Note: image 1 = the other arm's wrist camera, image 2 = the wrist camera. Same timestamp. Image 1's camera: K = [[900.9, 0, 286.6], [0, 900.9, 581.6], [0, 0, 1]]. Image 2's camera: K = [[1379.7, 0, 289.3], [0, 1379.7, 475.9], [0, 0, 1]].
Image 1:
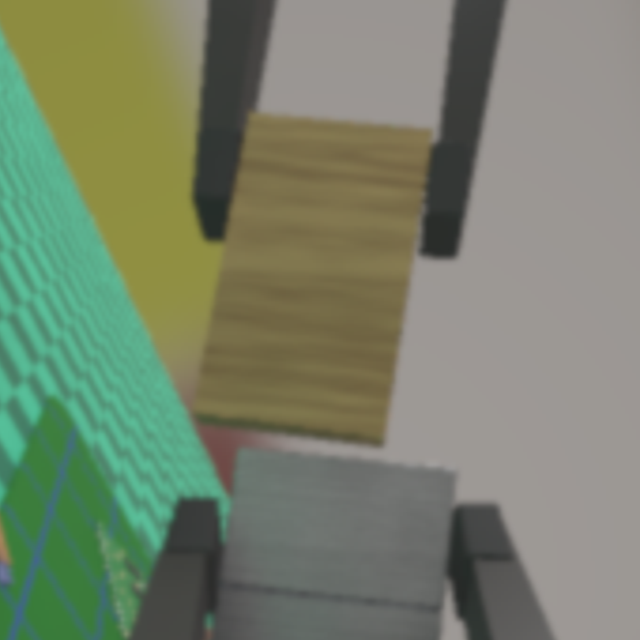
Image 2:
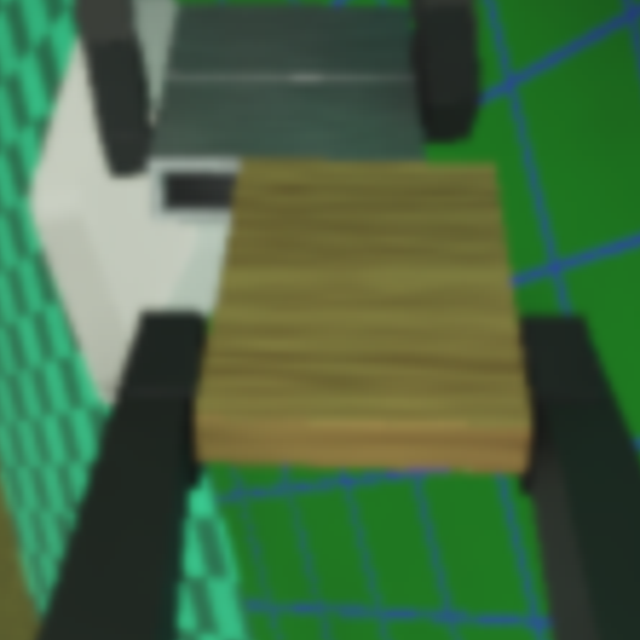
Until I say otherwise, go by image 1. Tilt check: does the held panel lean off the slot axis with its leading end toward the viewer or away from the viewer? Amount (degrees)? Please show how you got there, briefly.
Leading end at (288, 431)
50 mm back along its center line: (334, 170)
If it were straight, that would be at (324, 179)
The difference has a component of 11.5 px toward the viewer
At about 3.61 px/mm, that's 11.5 / 3.61 = 3.2 mm
Its rear end leans asin(3.2 / 50) = 4° that way, so its leading end points away from the viewer
Final answer: 4° away
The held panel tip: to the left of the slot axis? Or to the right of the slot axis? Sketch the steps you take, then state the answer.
Leading end at (288, 431), slot at (347, 466)
Gap along the axis ≈ 3.7 mm
Pushed straight in, it lands at (285, 451)
Its miss has a component of 63.1 px to the left
Scale that way ≈ 5.75 px/mm
Offset = 63.1 / 5.75 = 11.0 mm
Final answer: Left
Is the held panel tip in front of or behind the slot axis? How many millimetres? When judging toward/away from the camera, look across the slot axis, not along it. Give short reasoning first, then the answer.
Image 1: leading end at (288, 431), slot at (347, 466)
Image 2: leading end at (366, 180), slot at (286, 195)
Let g be the gap along the axis, d the offset away from image 1's camera, and s the offset to the right in image 1
s ≈ -11.0 mm
In image 1 it looks 4.9 mm out along the axis: 0.94 g - 0.35 d - 0.01 s = 4.9
In image 2 it looks -2.2 mm out along the axis: 0.51 g + 0.85 d + 0.1 s = -2.2
Solving: g = 3.8 mm, d = -3.6 mm
Final answer: 3.6 mm in front
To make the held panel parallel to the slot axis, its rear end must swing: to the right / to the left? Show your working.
Leading end at (288, 431)
50 mm back along its center line: (334, 170)
If it were straight, that would be at (324, 179)
The difference has a component of 8.4 px to the right
At about 5.45 px/mm, that's 8.4 / 5.45 = 1.5 mm
Its rear end leans asin(1.5 / 50) = 2° that way, so its leading end points to the left
Final answer: Left
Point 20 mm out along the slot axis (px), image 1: (360, 362)
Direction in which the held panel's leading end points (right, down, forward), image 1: [-0.17, 0.97, -0.16]
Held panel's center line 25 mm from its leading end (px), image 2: (364, 276)
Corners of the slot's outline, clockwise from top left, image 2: (162, 172), (411, 177), (408, 217), (164, 212)
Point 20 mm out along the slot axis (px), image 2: (284, 277)
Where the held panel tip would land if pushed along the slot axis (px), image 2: (365, 166)
